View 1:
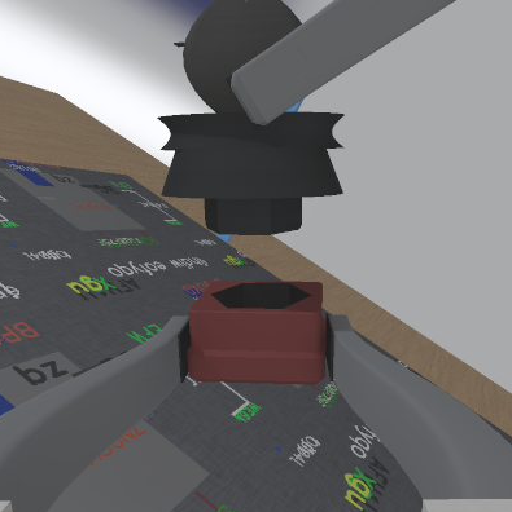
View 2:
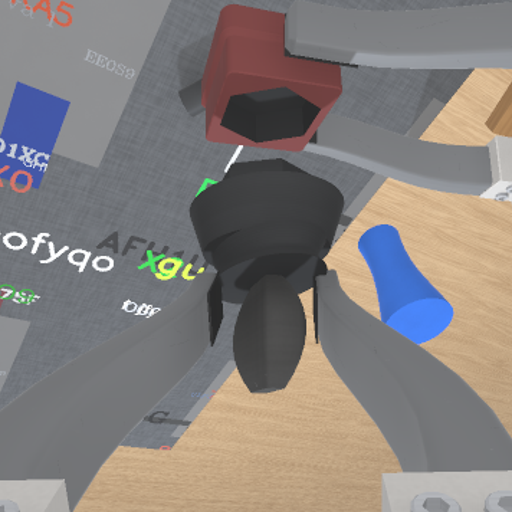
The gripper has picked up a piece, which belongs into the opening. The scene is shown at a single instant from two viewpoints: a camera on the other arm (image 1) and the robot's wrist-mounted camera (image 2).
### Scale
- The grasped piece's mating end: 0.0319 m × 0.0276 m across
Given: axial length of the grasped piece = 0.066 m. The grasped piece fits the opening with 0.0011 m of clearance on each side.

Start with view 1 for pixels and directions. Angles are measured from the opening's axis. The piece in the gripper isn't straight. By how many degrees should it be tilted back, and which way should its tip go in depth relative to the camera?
1.5°, tip away from the camera
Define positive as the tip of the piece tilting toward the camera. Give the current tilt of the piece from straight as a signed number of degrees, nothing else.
1.5
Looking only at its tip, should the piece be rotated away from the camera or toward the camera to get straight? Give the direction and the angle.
Away from the camera, 1.5°
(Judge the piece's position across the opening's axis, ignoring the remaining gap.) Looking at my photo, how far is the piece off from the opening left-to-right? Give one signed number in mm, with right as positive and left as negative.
-1.9 mm
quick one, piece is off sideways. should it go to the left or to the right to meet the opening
to the right
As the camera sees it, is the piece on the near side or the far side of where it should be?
the far side
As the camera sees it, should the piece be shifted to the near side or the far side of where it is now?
the near side
